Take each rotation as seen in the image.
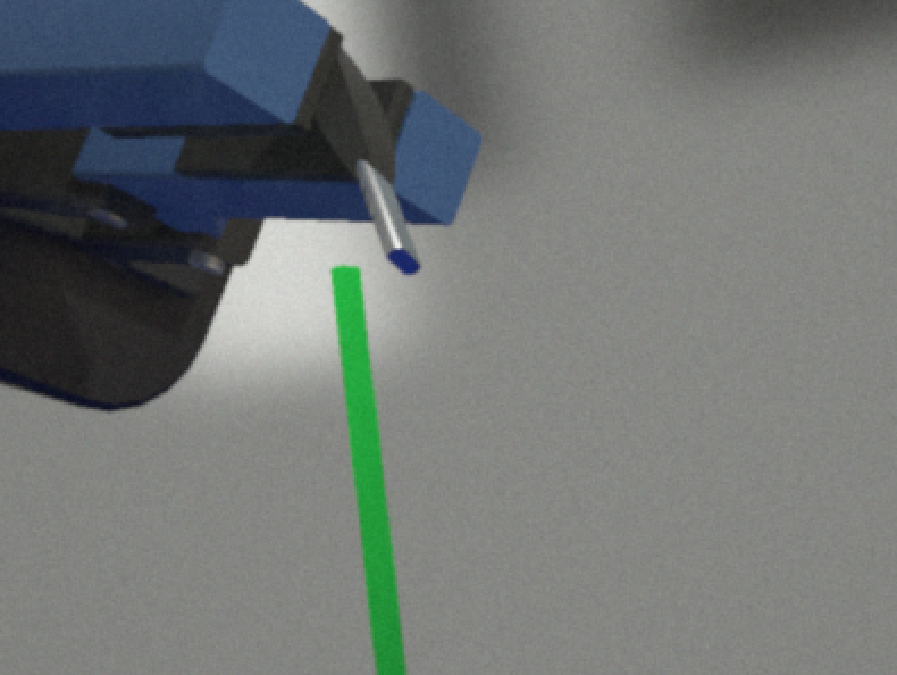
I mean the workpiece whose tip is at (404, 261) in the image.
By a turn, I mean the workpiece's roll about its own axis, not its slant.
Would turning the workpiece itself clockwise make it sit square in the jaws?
no
